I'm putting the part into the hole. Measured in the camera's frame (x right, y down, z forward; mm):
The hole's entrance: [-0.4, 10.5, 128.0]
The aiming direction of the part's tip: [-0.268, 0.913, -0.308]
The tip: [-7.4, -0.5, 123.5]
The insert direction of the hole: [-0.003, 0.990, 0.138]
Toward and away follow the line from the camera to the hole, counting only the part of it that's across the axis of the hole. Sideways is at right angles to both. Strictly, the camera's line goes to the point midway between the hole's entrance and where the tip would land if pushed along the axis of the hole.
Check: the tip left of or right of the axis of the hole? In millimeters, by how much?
left, 7 mm
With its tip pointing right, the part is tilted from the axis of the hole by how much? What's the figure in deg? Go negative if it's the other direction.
-16
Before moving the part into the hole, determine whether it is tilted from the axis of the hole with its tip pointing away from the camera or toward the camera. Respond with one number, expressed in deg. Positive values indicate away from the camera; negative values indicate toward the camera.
-26
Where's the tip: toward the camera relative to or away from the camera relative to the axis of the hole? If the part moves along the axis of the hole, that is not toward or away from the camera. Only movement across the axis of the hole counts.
toward
